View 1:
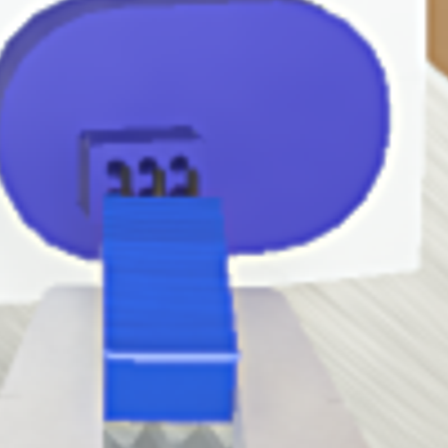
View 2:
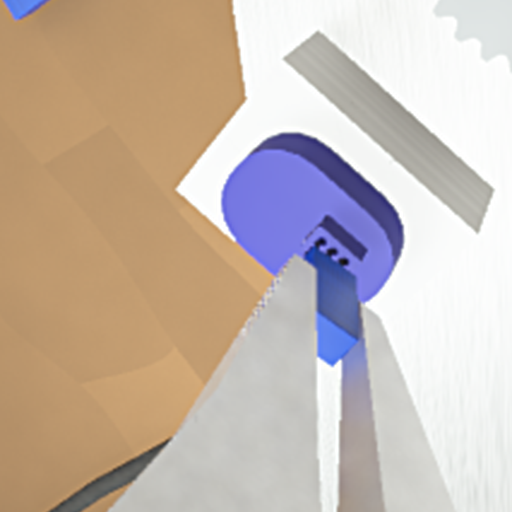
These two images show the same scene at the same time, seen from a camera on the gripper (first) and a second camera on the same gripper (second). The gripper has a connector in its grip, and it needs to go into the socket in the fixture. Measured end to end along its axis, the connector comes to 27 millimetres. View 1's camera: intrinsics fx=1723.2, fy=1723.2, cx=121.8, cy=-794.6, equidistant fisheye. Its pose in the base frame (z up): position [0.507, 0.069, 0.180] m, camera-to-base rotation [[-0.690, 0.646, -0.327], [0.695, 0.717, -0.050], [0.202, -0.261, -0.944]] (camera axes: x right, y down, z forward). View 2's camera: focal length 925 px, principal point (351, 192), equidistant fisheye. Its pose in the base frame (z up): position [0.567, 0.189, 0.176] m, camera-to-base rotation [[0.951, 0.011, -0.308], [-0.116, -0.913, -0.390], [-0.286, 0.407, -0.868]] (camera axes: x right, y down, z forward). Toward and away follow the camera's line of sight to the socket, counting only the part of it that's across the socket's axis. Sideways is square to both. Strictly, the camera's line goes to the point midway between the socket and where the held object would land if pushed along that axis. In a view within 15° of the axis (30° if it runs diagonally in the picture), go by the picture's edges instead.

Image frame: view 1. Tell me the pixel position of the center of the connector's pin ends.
(158, 185)
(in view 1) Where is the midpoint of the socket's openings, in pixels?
(147, 182)
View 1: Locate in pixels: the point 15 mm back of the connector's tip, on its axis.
(163, 289)
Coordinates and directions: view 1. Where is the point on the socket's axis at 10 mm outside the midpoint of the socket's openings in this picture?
(177, 218)
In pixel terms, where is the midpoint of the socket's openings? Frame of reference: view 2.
(328, 256)
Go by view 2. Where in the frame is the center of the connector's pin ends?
(324, 257)
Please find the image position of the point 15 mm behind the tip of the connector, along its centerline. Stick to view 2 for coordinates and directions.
(323, 298)
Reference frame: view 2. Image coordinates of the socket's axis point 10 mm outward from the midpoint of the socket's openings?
(309, 285)
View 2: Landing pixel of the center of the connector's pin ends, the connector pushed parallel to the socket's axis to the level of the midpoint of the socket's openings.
(326, 254)
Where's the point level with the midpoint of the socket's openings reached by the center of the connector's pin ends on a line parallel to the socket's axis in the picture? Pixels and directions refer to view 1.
(155, 181)
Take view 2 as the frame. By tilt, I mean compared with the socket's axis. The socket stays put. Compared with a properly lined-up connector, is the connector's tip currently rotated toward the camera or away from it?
The tip is rotated 12.9° away from the camera.
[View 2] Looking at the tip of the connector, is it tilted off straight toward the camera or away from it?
Away
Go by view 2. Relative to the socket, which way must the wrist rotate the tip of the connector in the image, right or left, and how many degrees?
Right, 12.9 degrees
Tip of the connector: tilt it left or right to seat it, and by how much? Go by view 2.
Right by 12.9°
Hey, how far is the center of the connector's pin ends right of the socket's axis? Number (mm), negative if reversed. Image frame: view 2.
-1
